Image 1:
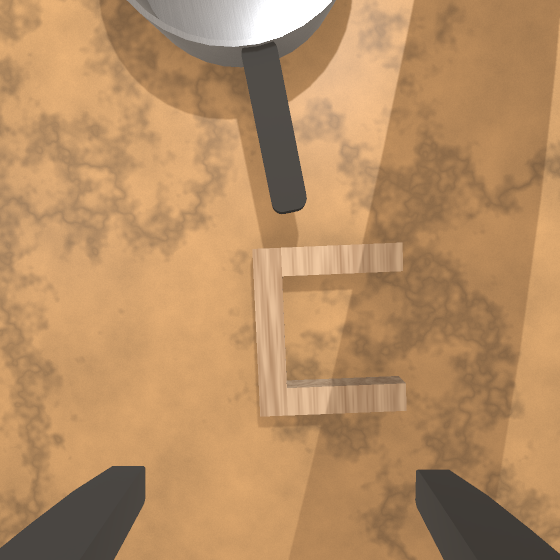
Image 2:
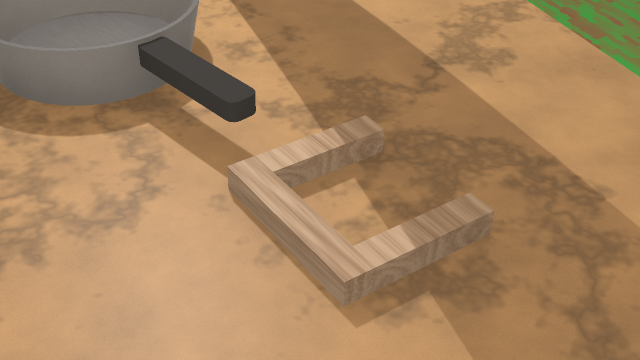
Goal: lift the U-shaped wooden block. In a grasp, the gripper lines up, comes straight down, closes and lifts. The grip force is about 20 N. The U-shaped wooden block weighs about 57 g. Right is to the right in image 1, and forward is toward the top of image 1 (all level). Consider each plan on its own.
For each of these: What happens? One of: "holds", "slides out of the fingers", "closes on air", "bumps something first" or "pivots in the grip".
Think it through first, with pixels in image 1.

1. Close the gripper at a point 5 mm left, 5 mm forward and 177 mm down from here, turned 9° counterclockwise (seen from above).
Open fingertips: (223, 342) and (324, 327)
Their height above the table: 11 mm
Way in: clear.
The fingers overlap it by 7 mm from their tips.
Width at the pads: 20 mm
Once gripped, the pads press on it about 5° from head-on.
Weight: about 57 g
Center of mass: (312, 329), 30 mm horizontally from the middle of where it's gripped
The pads can hold that.
Answer: holds

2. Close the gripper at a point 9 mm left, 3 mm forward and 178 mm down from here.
Open fingertips: (218, 335) and (320, 336)
Their height above the table: 10 mm
Way in: clear.
The fingers overlap it by 8 mm from their tips.
Width at the pads: 19 mm
Once gripped, the pads press on it head-on.
Weight: about 57 g
Center of mass: (312, 329), 31 mm horizontally from the middle of where it's gripped
The pads can hold that.
Answer: holds

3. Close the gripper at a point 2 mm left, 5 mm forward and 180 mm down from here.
Open fingertips: (228, 332) and (328, 333)
Their height above the table: 7 mm
Way in: clear.
The fingers overlap it by 10 mm from their tips.
Width at the pads: 19 mm
Once gripped, the pads press on it head-on.
Weight: about 57 g
Center of mass: (312, 329), 31 mm horizontally from the middle of where it's gripped
The pads can hold that.
Answer: holds
